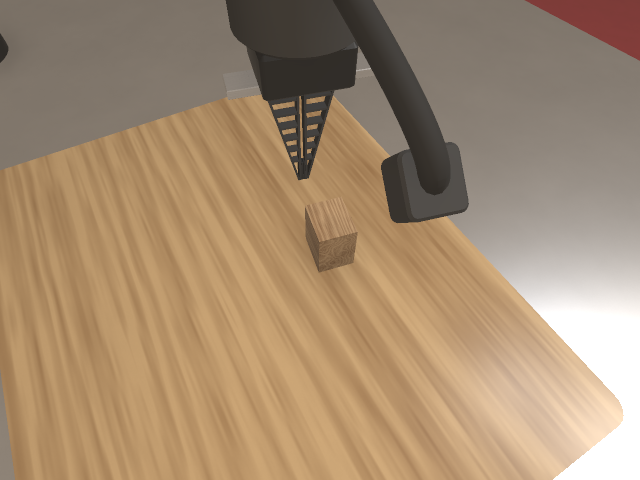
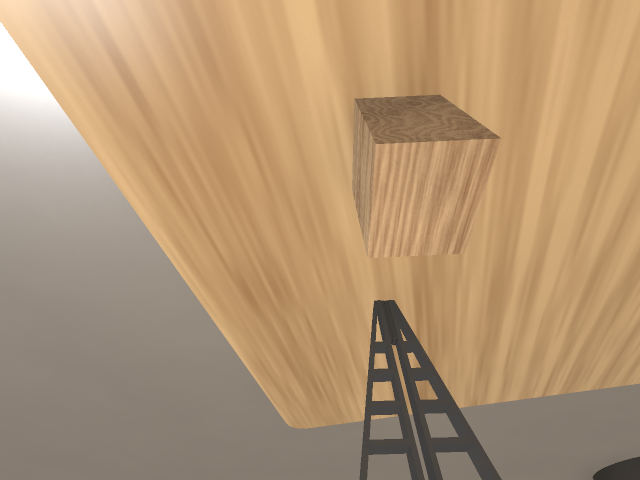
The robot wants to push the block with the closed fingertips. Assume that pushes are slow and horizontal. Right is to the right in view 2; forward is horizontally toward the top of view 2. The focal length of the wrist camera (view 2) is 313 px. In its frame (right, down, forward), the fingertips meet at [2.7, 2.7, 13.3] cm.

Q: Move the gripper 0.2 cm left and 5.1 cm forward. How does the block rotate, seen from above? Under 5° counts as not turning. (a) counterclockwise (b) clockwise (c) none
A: c

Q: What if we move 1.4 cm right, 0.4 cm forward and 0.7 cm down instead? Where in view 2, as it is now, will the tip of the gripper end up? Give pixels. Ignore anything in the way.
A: [414, 285]

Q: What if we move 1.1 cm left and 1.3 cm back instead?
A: [354, 324]
